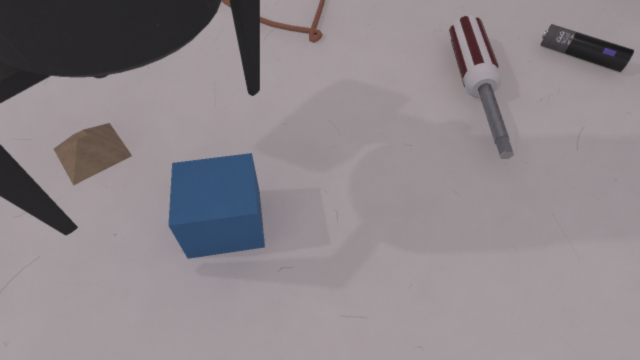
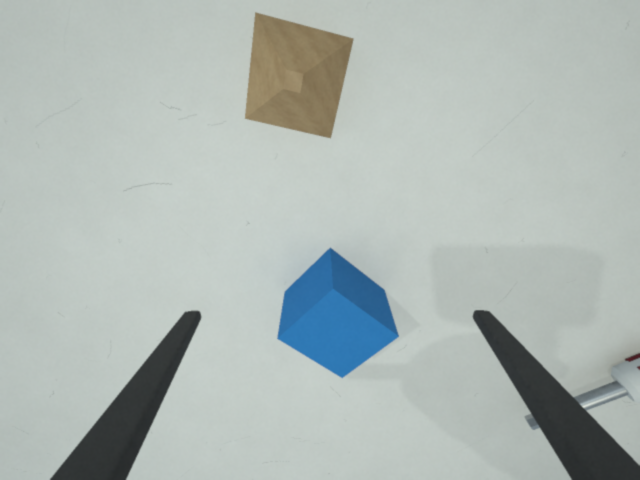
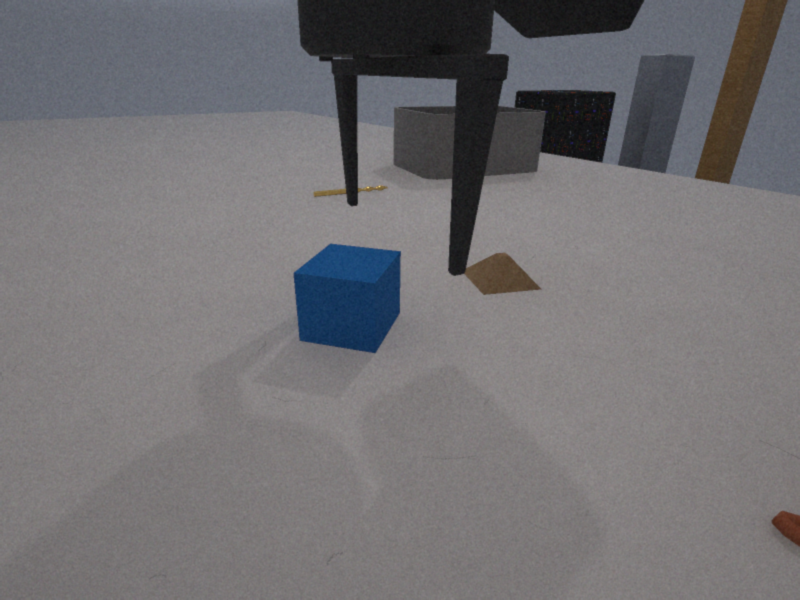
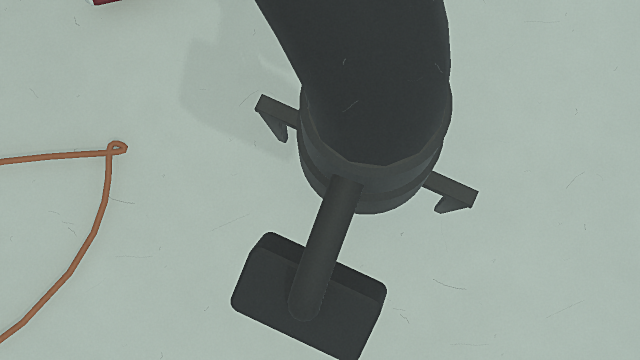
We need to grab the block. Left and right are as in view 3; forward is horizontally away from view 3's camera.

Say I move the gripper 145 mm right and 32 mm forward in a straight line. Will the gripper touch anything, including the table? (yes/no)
no
